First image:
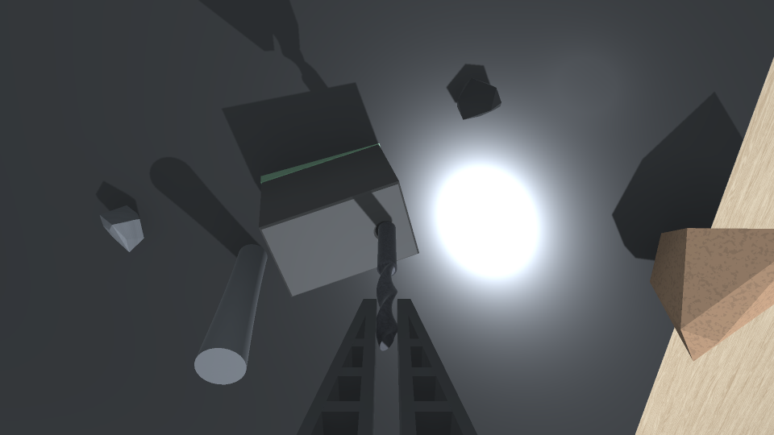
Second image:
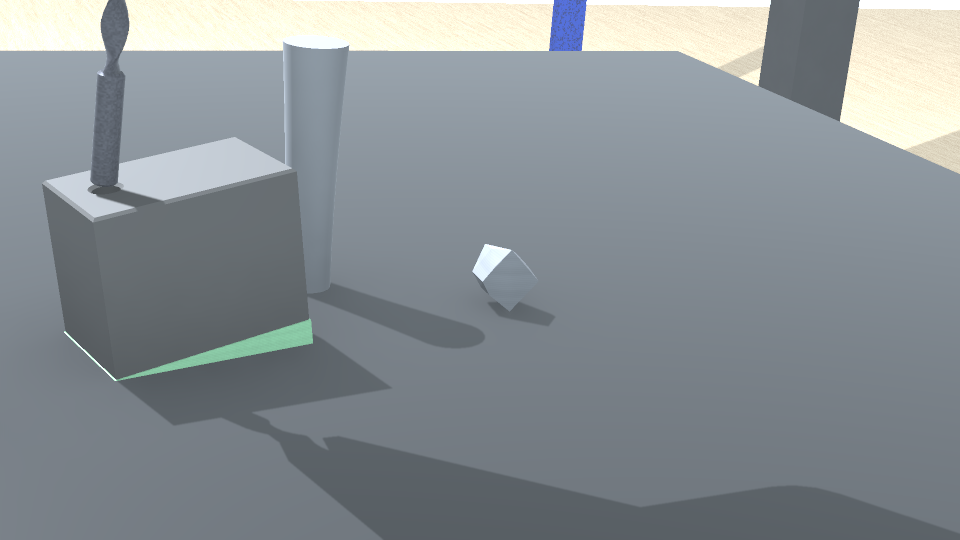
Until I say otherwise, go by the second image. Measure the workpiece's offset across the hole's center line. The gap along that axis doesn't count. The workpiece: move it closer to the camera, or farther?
Farther

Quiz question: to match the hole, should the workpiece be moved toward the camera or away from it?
Away from it

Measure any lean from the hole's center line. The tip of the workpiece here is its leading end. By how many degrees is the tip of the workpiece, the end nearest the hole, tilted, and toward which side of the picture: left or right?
11° to the left
